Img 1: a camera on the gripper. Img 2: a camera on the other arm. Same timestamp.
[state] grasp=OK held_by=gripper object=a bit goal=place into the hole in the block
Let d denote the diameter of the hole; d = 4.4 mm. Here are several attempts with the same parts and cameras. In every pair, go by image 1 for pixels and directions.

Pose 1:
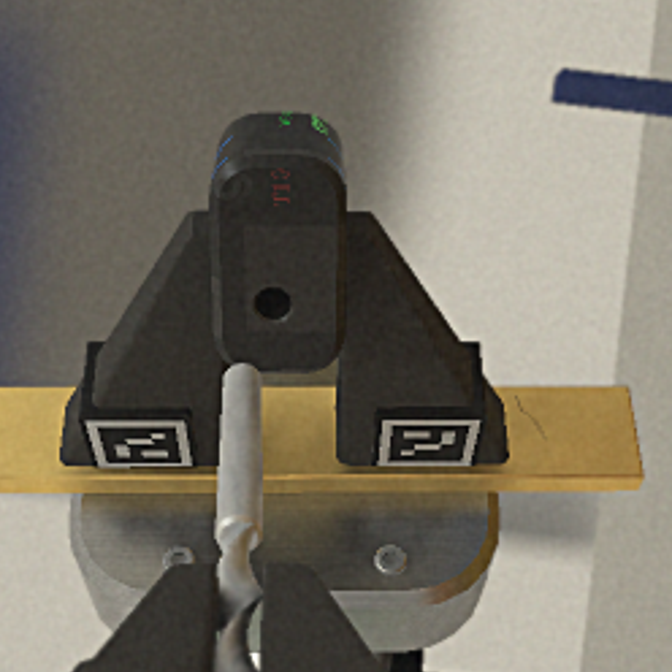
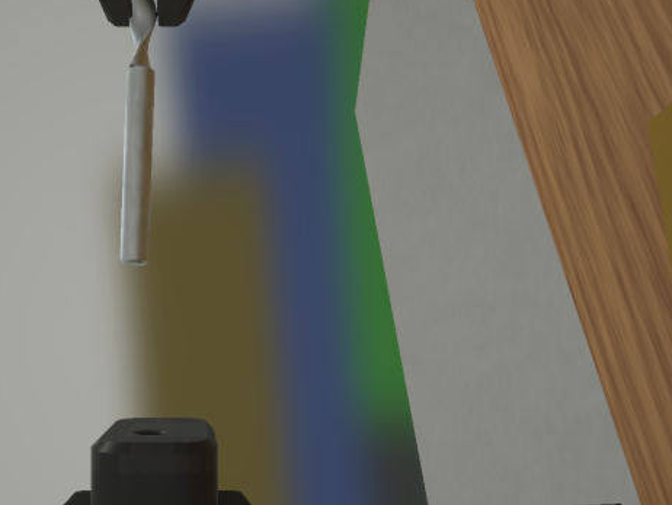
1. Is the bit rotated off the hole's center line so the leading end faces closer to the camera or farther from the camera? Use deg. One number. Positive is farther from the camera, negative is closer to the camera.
0

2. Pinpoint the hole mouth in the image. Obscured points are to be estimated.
(273, 305)

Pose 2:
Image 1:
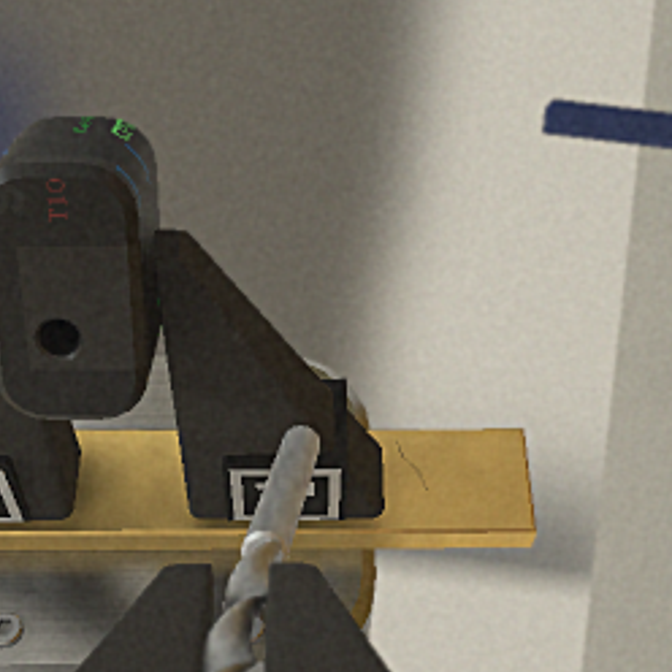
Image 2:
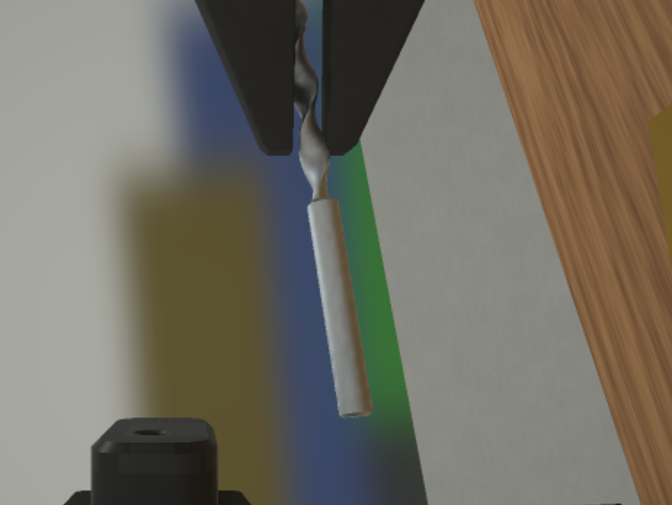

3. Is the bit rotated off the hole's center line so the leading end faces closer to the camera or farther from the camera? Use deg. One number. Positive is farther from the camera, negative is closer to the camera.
9

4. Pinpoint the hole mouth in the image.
(58, 339)

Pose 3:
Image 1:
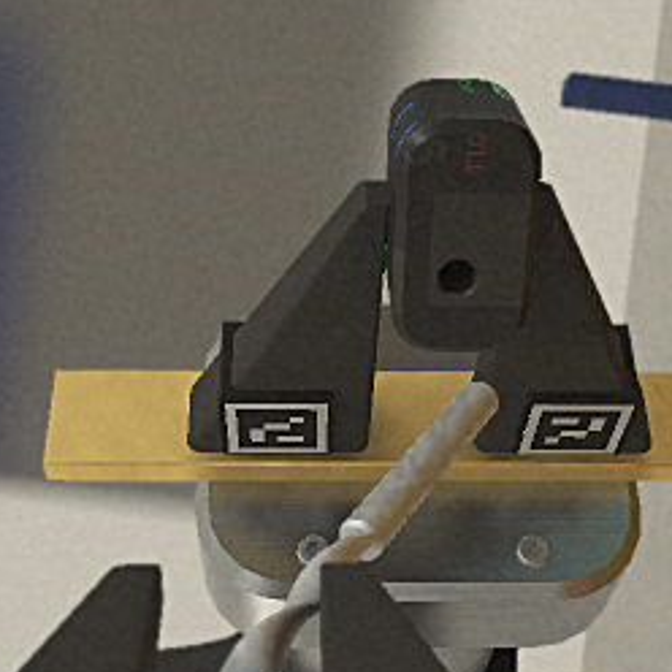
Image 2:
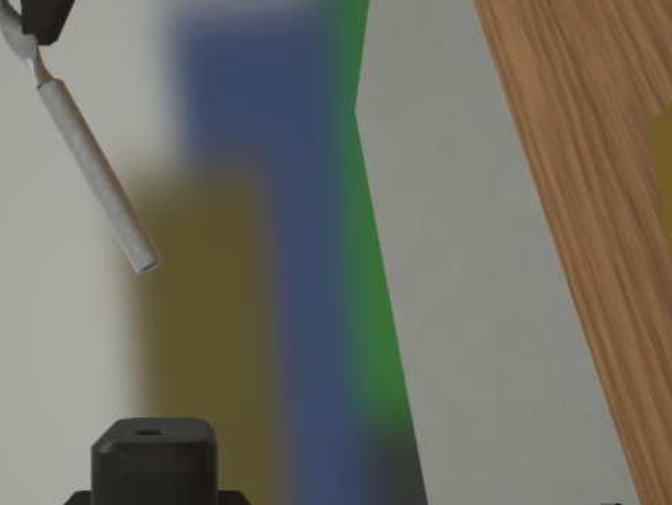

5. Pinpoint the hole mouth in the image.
(458, 278)
